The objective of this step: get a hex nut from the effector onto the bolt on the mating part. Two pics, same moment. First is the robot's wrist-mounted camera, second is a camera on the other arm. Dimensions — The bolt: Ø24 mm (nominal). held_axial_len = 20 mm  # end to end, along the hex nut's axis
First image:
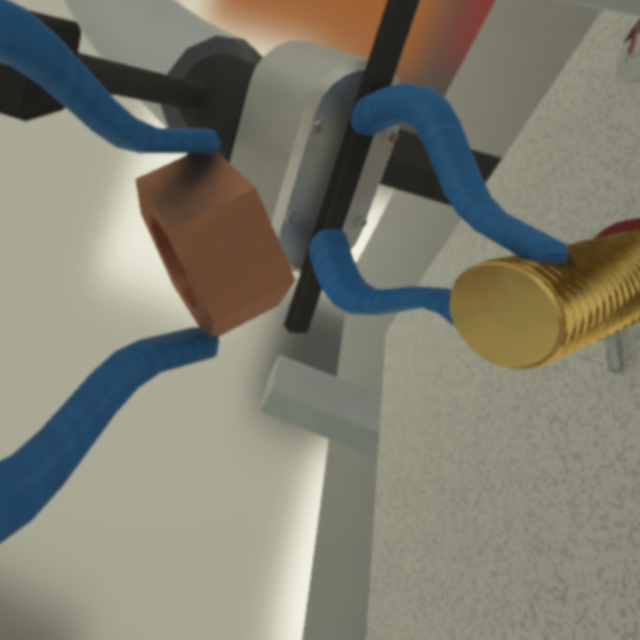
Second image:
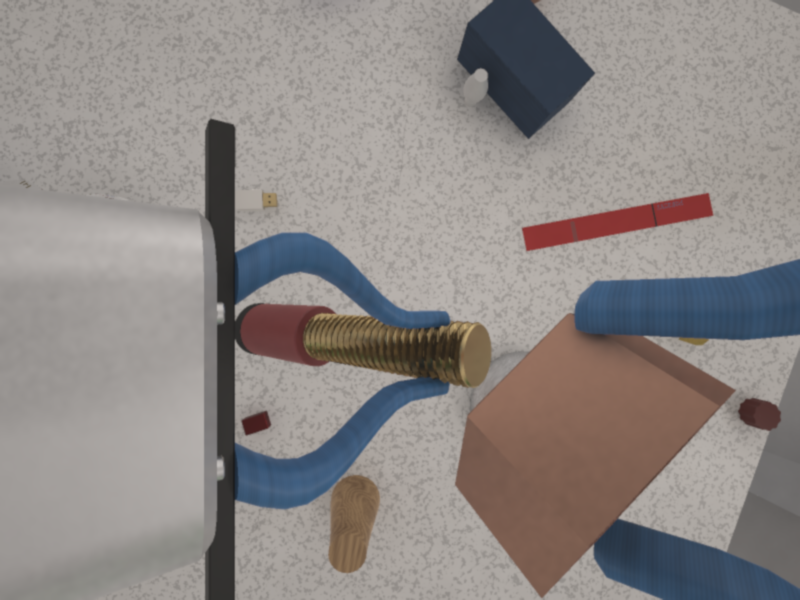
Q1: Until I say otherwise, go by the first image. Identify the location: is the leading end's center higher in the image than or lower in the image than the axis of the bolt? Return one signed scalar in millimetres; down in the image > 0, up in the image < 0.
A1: -29.9
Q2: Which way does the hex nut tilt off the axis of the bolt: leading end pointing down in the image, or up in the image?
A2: Up
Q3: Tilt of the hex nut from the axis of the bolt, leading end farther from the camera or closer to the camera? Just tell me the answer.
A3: Closer
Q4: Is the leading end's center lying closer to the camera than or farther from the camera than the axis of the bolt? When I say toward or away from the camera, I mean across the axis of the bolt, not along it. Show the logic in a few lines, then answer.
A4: The first image: leading end at (245, 225), bolt at (500, 314)
The second image: leading end at (535, 399), bolt at (478, 355)
Let g be the gap along the axis, d the offset away from the first image's camera, and s the offset downward in the first image
s ≈ -29.9 mm
In the first image it looks 41.4 mm out along the axis: 0.47 g + 0.86 d + 0.19 s = 41.4
In the second image it looks 11.4 mm out along the axis: 0.9 g - 0.29 d + 0.33 s = 11.4
Solving: g = 35.1 mm, d = 35.6 mm
Answer: Farther
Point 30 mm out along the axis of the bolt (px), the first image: (420, 339)
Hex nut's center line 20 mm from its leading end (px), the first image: (173, 260)
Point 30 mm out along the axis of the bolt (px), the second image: (569, 366)
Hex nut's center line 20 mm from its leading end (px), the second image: (638, 489)
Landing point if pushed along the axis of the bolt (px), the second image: (395, 373)
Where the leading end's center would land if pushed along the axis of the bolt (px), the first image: (337, 216)
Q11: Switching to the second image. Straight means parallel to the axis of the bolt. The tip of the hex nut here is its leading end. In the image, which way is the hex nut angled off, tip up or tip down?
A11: Tip up
